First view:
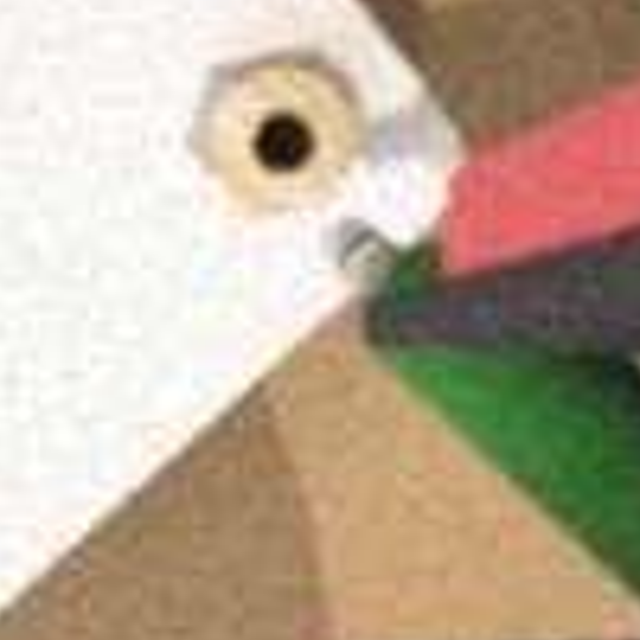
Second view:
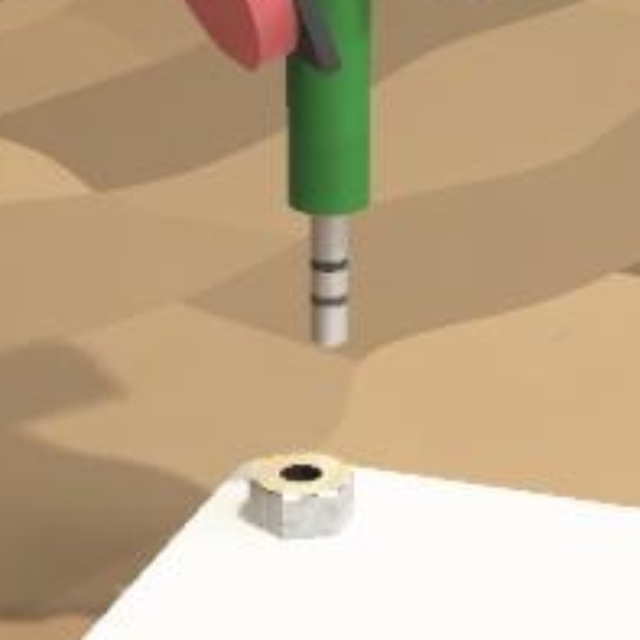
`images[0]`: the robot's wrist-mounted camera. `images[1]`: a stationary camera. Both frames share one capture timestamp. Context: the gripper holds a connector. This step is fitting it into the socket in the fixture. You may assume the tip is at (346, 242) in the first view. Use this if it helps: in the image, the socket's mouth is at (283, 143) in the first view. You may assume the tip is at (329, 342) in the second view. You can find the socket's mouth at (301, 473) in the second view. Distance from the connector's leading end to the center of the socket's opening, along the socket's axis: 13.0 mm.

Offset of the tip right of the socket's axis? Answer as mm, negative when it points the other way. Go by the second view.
2.7
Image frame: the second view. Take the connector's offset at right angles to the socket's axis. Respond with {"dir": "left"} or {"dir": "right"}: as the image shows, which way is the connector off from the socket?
{"dir": "right"}
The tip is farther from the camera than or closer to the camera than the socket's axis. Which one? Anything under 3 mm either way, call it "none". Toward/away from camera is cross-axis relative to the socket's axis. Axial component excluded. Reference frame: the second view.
none
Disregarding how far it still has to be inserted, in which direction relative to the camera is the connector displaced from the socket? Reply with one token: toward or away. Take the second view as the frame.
away
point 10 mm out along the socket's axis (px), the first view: (335, 180)
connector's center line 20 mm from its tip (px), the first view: (480, 349)
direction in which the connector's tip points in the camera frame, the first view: [-0.48, -0.34, 0.81]
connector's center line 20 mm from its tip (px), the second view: (328, 140)
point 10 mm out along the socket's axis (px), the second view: (300, 376)
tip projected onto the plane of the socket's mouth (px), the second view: (329, 468)
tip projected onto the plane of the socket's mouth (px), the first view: (278, 189)
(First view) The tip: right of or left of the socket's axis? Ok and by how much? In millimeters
0.6 mm left
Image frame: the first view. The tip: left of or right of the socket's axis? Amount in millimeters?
0.6 mm left
